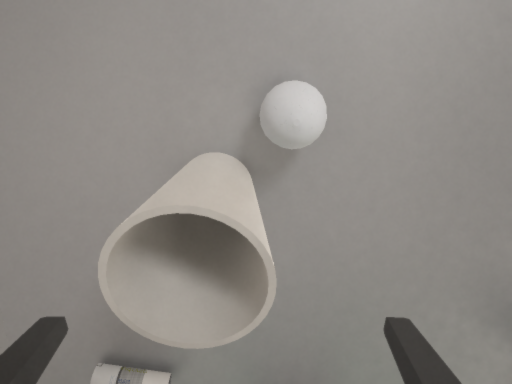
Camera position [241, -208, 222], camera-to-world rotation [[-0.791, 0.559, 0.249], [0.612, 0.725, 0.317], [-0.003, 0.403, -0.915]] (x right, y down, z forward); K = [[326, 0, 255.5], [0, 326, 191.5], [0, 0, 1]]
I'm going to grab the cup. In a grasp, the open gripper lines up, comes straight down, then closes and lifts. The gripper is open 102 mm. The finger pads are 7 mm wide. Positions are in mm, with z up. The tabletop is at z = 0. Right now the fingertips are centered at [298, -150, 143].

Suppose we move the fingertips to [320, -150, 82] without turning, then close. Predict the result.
It's held firmly, and lifts cleanly.
